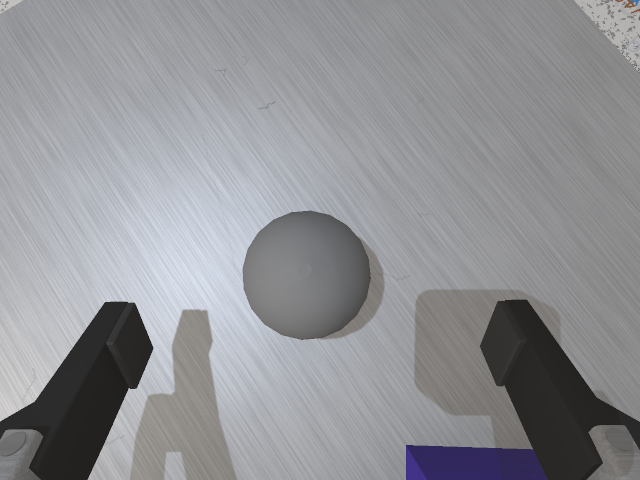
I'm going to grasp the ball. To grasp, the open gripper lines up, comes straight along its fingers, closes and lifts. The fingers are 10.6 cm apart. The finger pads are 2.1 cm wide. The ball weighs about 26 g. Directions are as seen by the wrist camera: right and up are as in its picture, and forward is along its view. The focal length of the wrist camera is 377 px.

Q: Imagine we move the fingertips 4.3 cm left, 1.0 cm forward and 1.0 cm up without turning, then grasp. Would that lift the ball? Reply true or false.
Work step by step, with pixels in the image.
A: Open fingertips: (31, 288) and (347, 286)
Their height above the table: 2.3 cm
Way in: a finger hits the ball at (352, 304).
Answer: false

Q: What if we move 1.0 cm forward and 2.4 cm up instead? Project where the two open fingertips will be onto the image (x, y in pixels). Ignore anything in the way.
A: (158, 248) and (474, 247)

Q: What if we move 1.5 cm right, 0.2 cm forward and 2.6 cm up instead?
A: (195, 242) and (530, 241)
